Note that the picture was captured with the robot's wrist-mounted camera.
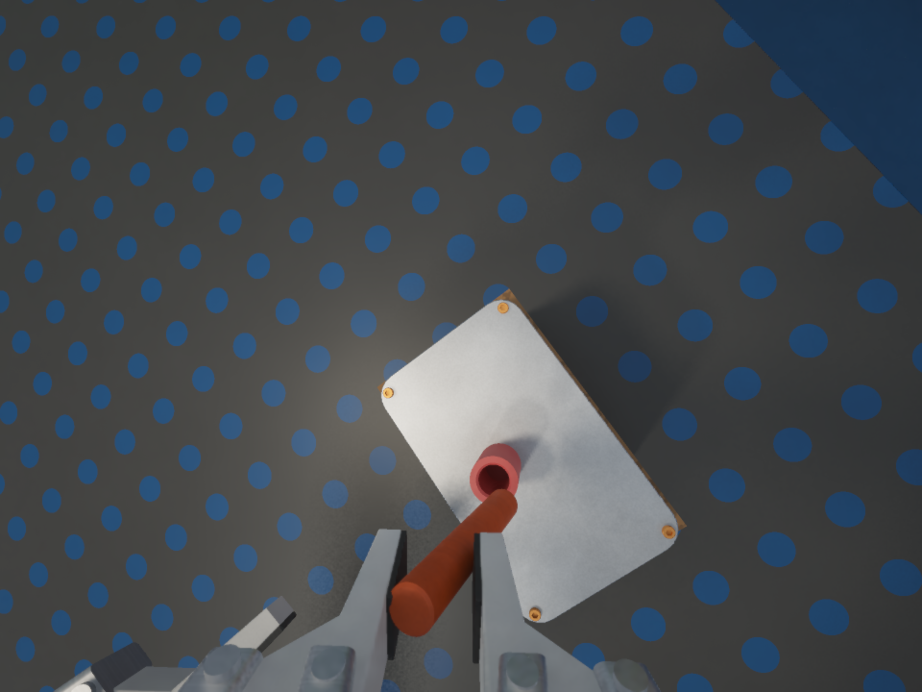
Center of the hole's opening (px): (493, 480)
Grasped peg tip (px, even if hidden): (503, 503)
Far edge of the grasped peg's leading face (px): (500, 515)
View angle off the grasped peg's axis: 24 degrees
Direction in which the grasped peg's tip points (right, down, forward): [0.38, 0.04, 0.93]
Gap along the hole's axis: 16.7 mm
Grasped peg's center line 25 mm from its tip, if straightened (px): (495, 537)
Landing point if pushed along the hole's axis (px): (507, 487)
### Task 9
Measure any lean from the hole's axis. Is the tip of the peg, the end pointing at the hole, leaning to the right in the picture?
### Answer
Yes
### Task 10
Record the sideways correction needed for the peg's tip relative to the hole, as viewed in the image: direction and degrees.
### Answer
Left, 11°
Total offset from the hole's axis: 5.3 mm
